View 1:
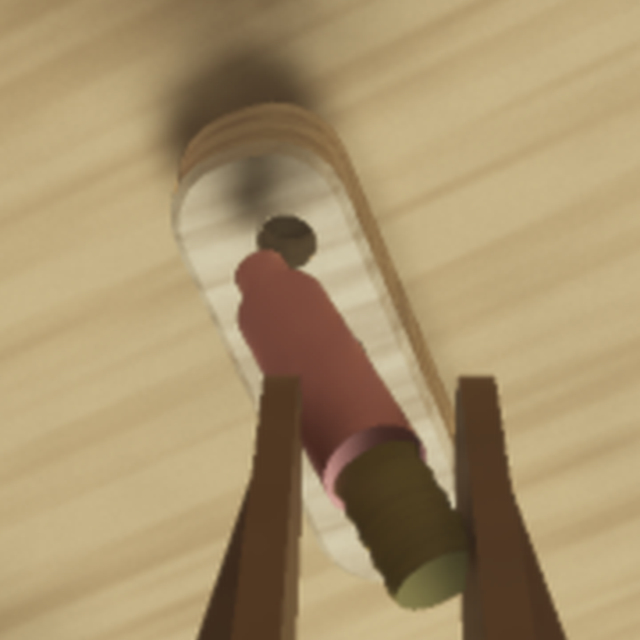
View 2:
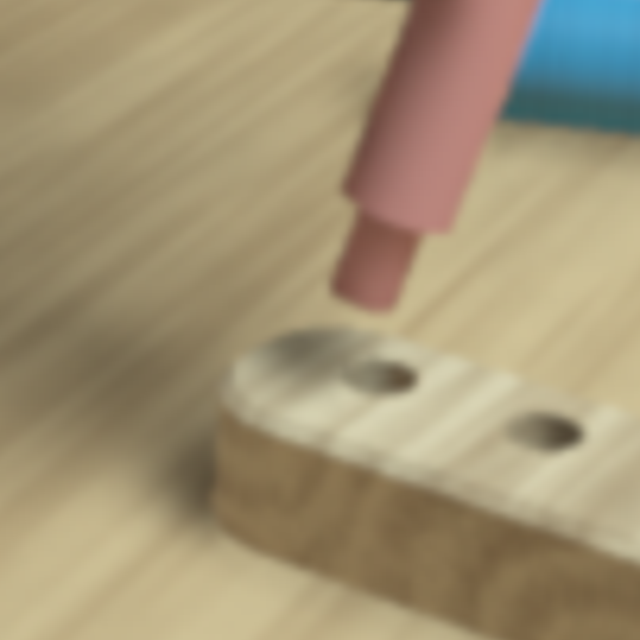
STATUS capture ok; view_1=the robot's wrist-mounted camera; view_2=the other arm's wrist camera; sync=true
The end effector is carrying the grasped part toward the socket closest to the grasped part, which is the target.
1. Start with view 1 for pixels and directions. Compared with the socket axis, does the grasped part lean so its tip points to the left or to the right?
left
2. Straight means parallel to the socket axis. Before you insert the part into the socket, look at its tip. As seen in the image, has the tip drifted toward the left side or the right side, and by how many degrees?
The left side, 19 degrees
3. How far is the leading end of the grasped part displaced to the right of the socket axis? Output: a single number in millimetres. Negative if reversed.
-3
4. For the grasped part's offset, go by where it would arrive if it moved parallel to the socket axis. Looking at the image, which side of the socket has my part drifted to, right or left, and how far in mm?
Left, 3 mm
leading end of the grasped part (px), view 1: (260, 273)
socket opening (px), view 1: (286, 243)
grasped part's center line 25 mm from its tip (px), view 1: (326, 385)
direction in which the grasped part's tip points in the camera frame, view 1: [-0.33, -0.48, 0.81]
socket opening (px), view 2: (379, 376)
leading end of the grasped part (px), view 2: (360, 300)
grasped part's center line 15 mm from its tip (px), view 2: (419, 147)
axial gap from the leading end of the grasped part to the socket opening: 8 mm
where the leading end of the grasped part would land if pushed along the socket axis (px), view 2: (355, 383)
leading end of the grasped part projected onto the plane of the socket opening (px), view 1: (264, 242)
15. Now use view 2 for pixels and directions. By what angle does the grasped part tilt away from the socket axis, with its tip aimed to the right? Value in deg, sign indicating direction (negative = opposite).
-17
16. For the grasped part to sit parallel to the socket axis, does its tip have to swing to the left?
no
